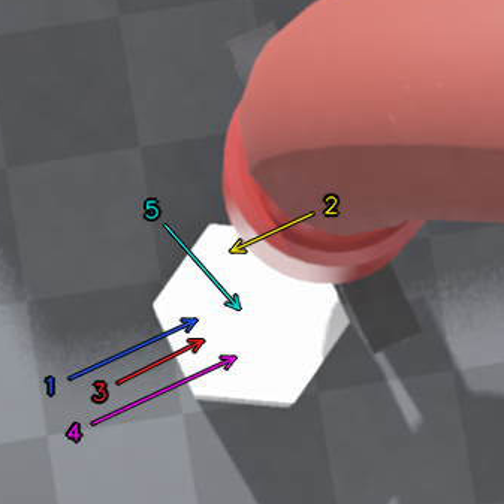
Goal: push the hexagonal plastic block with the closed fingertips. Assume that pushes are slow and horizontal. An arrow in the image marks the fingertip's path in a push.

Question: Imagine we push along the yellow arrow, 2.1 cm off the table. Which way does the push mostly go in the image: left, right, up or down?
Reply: left

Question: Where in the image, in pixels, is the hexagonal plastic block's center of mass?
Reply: (250, 318)

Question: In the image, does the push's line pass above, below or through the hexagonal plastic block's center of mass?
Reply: Above it

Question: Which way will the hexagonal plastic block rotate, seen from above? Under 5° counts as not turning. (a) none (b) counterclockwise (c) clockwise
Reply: b
